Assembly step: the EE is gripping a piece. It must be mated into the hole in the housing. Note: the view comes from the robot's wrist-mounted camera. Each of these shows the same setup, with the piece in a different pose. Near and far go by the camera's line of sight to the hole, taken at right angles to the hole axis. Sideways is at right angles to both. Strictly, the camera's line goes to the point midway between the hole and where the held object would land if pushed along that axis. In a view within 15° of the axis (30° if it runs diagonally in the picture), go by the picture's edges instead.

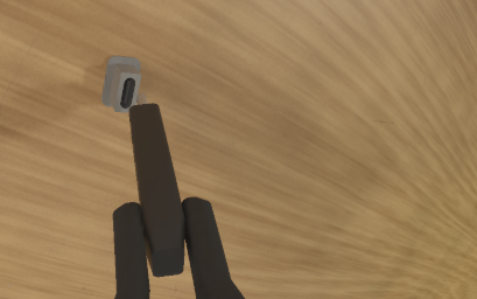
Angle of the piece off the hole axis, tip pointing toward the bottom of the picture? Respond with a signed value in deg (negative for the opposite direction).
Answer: -10
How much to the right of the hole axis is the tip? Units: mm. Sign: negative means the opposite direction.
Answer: 2.3
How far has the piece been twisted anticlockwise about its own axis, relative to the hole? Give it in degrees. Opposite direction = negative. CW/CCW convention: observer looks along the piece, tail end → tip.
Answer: 17

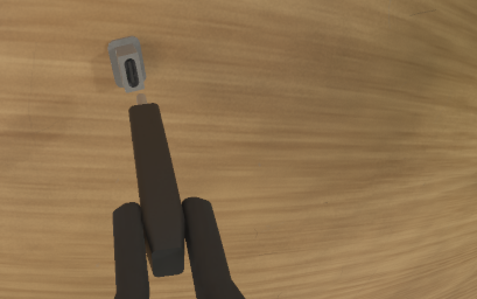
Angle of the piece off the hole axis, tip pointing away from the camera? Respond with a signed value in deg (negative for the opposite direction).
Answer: -5
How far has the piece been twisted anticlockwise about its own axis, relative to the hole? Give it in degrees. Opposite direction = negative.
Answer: -4

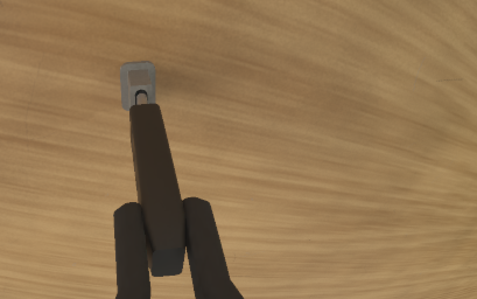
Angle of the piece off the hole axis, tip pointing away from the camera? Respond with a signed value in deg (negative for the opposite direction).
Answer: 0
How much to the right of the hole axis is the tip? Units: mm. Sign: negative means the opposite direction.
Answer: 0.0
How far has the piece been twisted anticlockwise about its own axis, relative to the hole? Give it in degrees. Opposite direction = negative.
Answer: 0

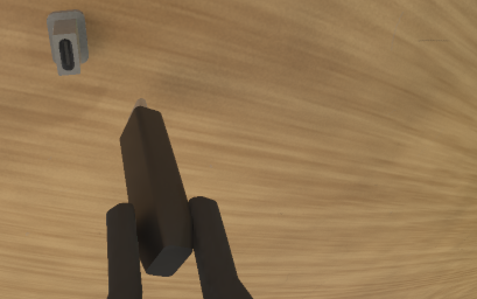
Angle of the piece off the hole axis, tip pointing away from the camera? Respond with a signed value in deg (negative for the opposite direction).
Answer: 5
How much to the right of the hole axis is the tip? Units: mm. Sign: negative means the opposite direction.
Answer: 16.6
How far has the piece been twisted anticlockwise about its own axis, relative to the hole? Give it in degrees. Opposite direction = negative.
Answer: -25

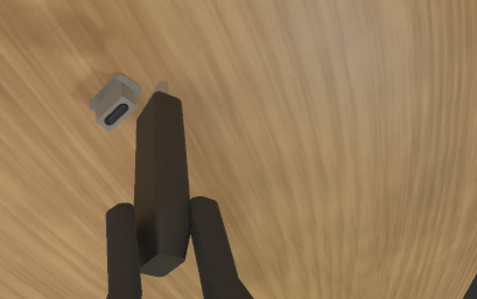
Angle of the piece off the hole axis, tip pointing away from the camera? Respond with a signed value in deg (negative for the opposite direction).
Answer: -6
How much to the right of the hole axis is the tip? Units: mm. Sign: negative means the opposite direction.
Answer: 11.9
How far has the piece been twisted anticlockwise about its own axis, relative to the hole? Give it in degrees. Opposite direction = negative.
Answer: 18

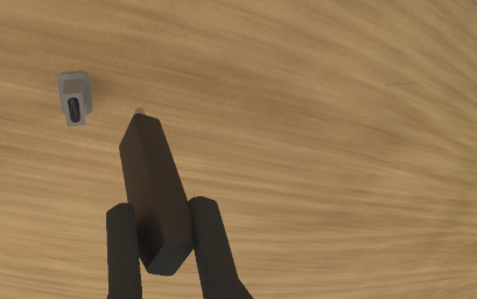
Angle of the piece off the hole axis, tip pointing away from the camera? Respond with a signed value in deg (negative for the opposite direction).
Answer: 6
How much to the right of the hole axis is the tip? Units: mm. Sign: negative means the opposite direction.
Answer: 16.7
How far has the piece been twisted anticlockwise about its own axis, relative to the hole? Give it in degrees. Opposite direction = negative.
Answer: -25
